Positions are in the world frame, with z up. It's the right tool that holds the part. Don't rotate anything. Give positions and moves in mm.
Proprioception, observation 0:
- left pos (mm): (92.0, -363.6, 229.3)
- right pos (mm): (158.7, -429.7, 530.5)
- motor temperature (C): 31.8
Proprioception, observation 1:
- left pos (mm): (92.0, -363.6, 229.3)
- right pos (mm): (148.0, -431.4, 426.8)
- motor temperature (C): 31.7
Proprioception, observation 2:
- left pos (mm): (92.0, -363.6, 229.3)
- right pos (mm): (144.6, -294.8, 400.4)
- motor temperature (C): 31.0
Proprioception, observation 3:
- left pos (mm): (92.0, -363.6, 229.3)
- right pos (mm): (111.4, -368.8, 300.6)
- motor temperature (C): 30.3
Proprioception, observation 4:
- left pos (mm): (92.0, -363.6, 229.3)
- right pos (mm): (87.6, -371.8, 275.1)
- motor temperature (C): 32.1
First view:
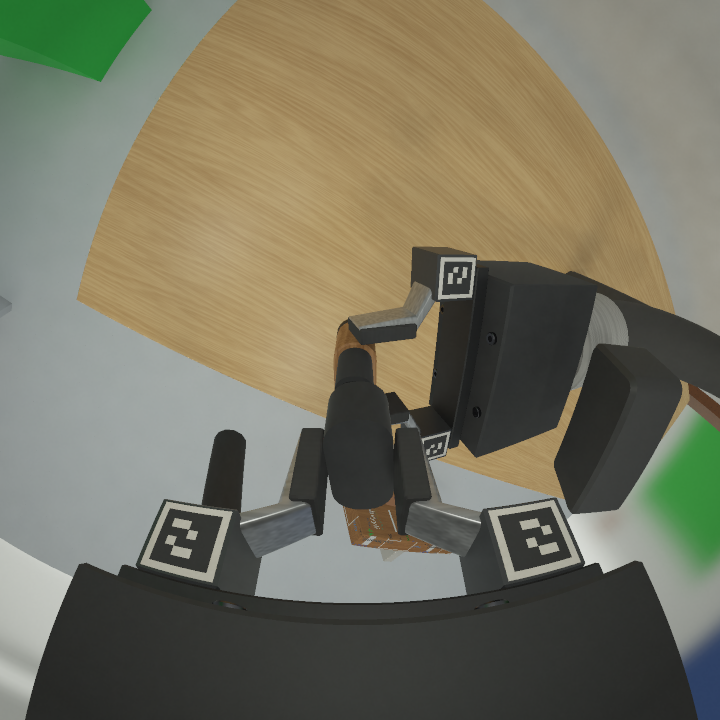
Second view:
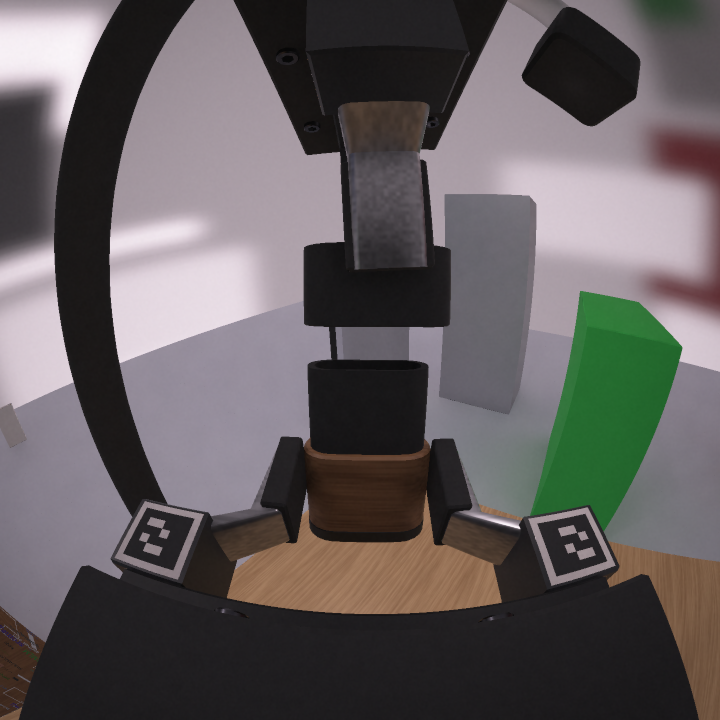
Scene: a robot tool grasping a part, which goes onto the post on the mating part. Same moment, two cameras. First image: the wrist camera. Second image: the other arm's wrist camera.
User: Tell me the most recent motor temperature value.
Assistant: 32.1 C
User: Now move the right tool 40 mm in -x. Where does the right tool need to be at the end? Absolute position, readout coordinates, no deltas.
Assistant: (47.6, -371.8, 275.1)
